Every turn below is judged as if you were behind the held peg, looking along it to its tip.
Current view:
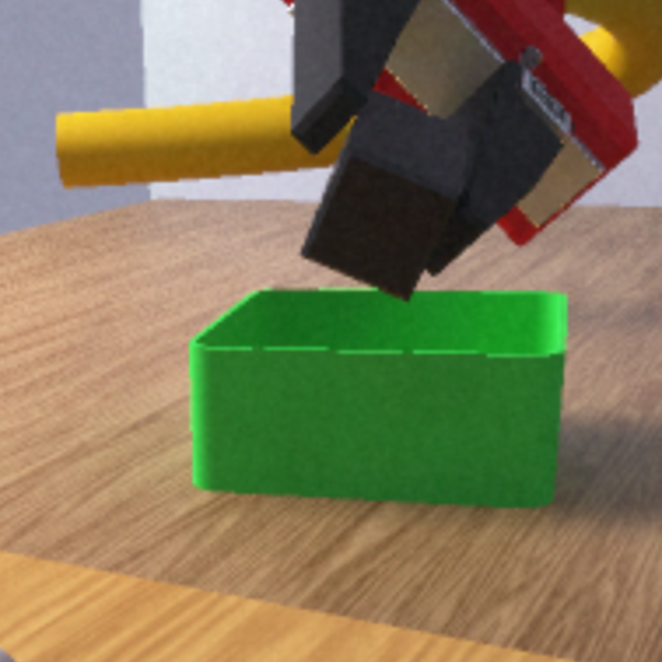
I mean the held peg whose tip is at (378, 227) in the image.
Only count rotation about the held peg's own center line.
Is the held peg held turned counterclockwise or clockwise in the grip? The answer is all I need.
clockwise
